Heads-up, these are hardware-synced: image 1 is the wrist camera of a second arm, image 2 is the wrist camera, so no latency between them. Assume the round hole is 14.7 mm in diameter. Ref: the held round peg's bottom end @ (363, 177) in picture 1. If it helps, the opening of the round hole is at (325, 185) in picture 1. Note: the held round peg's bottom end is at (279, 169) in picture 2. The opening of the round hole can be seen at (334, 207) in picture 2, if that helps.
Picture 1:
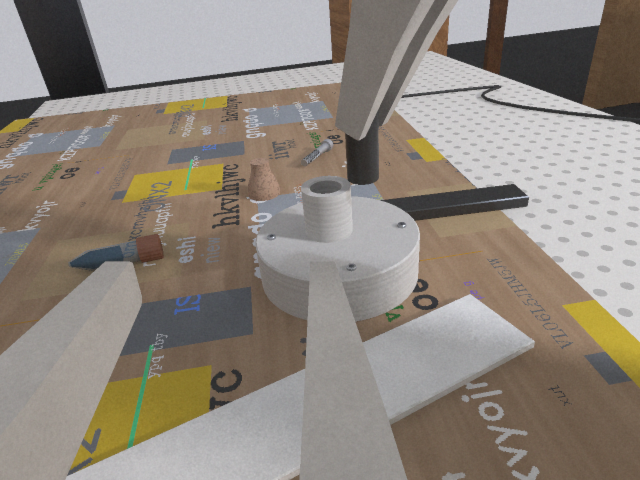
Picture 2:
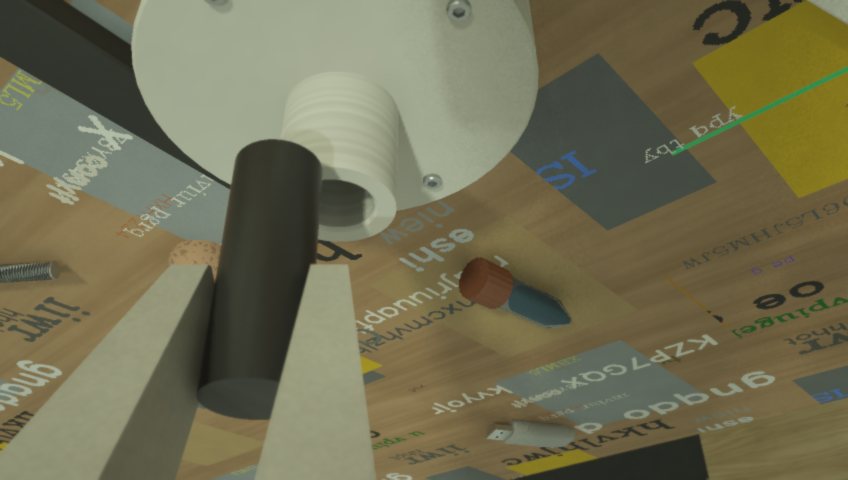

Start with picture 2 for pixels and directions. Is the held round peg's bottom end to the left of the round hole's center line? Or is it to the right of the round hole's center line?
left
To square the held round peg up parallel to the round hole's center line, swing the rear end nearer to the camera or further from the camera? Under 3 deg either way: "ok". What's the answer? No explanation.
ok
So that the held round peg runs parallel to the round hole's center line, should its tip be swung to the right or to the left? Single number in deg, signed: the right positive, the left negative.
1
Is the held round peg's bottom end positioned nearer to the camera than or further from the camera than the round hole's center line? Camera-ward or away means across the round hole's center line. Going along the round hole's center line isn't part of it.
nearer
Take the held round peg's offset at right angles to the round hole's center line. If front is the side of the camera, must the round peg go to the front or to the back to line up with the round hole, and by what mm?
To the back, 14 mm.
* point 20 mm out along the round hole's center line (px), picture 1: (322, 143)
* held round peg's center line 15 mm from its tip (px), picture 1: (362, 145)
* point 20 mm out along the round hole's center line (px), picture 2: (326, 302)
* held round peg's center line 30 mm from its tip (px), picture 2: (260, 334)
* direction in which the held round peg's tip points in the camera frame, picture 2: [-0.03, -0.82, 0.57]
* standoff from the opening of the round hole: 4 mm
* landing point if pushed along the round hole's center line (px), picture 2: (281, 150)
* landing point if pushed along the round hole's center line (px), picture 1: (363, 185)
